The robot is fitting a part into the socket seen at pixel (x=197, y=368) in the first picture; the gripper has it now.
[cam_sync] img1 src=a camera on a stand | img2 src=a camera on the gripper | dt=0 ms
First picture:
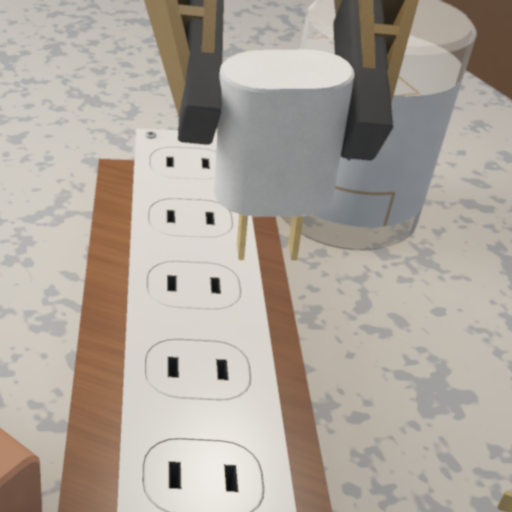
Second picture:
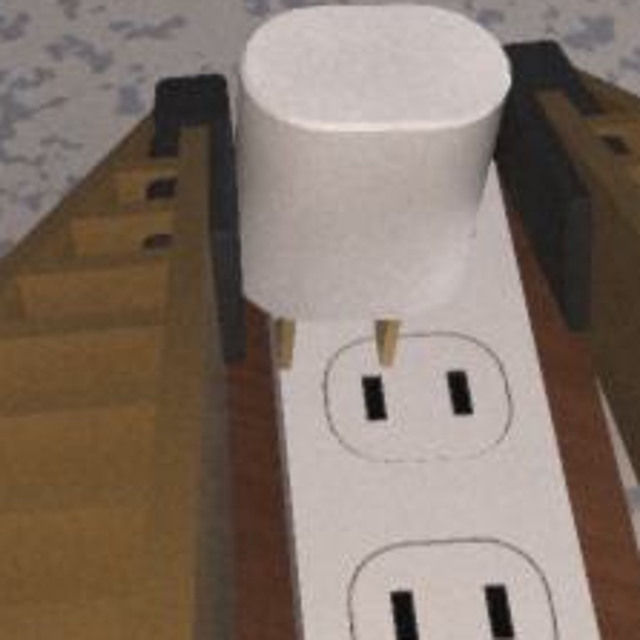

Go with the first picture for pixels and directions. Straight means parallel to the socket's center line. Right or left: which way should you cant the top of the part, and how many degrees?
Right, 3.0 degrees
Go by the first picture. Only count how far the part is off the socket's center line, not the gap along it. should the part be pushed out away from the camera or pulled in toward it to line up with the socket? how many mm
pulled in toward the camera, 12.8 mm
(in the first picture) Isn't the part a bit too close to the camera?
No
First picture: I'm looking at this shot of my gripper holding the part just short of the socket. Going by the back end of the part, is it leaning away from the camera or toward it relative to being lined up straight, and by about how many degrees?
Toward the camera, 2.9°
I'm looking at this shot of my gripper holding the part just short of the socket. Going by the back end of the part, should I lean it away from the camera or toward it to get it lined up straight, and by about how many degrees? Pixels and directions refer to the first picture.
Away from the camera, 2.9°
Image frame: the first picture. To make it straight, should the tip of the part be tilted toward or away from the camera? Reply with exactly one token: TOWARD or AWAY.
TOWARD
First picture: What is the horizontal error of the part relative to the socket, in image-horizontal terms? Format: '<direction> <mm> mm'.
right 12.6 mm
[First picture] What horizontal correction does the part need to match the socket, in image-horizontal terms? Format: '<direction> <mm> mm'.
left 12.6 mm
